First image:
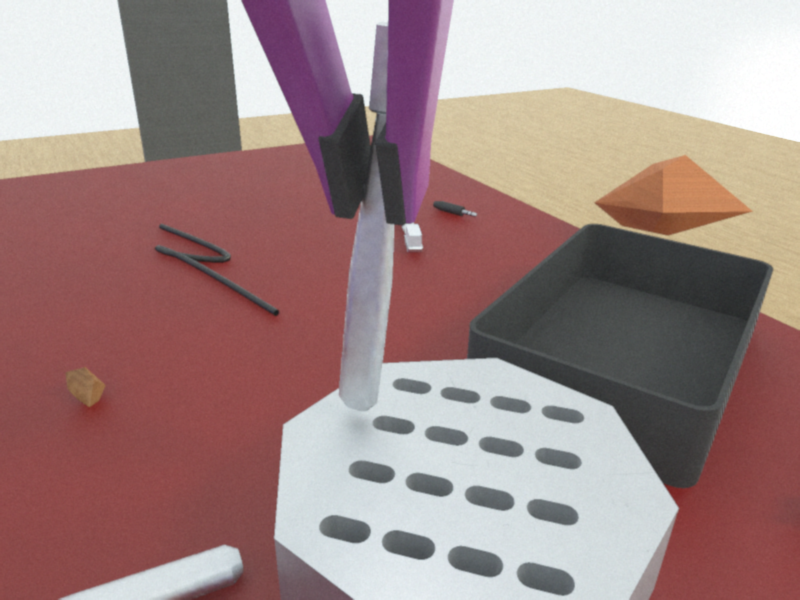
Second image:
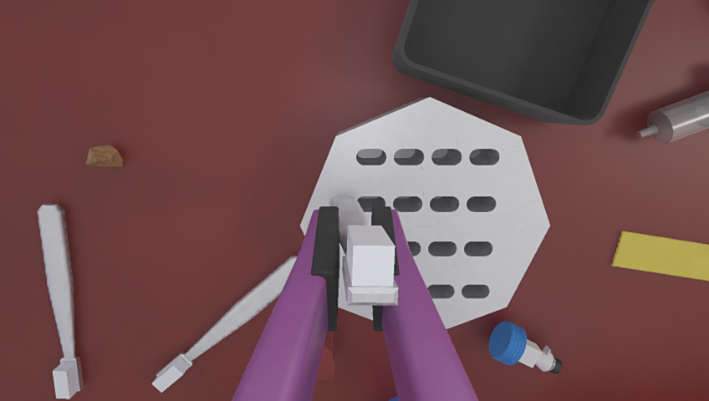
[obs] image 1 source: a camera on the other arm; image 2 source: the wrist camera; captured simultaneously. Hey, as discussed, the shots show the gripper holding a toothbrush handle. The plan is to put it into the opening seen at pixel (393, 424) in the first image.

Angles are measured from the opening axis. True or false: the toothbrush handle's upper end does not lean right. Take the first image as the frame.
false
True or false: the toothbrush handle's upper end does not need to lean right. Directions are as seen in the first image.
true
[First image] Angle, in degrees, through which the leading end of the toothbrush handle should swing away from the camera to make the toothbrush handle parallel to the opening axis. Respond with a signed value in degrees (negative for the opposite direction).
+3
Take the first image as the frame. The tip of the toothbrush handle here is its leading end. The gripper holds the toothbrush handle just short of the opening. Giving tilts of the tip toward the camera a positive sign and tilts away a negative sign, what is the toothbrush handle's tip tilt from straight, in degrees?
+3°
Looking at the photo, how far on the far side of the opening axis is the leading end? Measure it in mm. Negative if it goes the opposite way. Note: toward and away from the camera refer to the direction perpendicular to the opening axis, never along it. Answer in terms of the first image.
+6.5
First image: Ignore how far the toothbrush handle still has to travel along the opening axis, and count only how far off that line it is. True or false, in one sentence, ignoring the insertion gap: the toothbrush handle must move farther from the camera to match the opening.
False, it must not move farther from the camera.
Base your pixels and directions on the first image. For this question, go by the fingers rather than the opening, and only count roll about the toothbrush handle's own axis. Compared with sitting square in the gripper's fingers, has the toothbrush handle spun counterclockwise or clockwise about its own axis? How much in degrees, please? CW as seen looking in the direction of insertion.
Clockwise, 2°
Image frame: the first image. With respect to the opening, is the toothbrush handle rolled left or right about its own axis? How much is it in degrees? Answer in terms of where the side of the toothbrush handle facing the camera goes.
Left, 2°
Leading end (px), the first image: (357, 406)
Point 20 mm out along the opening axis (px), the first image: (394, 381)
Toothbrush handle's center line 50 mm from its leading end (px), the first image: (369, 287)
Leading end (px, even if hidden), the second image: (343, 202)
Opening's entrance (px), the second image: (370, 204)
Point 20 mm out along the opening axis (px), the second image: (372, 213)
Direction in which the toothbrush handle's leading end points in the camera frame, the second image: [-0.08, -0.14, 0.99]
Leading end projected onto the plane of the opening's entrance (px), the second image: (343, 200)
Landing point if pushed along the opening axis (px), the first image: (357, 414)
